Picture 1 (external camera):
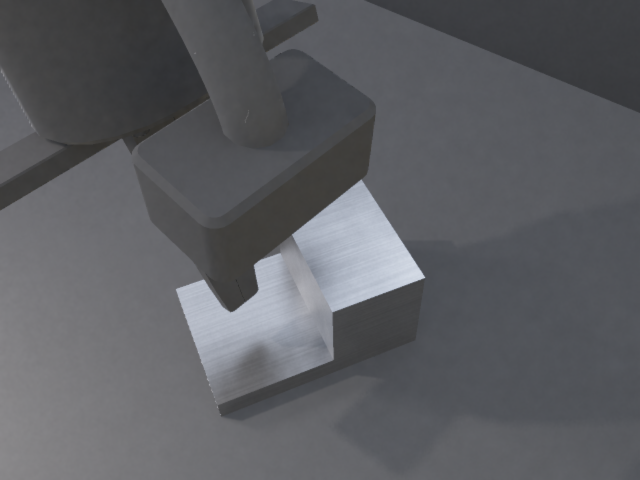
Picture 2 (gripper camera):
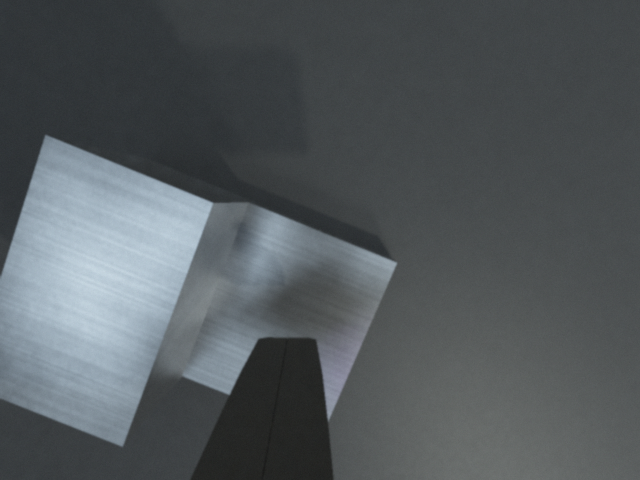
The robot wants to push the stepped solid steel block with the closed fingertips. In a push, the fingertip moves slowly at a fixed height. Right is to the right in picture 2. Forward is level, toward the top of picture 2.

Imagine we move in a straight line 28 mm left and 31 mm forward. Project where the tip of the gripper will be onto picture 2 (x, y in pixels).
(168, 216)

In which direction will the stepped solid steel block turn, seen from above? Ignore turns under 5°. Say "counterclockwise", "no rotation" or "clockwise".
counterclockwise

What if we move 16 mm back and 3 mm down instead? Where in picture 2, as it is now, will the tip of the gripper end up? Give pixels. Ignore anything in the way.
(290, 399)

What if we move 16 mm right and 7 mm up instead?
(356, 357)

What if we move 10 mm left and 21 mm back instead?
(247, 424)

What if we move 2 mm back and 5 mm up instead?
(285, 360)

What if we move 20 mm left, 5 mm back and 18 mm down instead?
(226, 334)

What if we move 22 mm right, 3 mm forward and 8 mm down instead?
(374, 322)

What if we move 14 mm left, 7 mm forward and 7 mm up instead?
(222, 325)
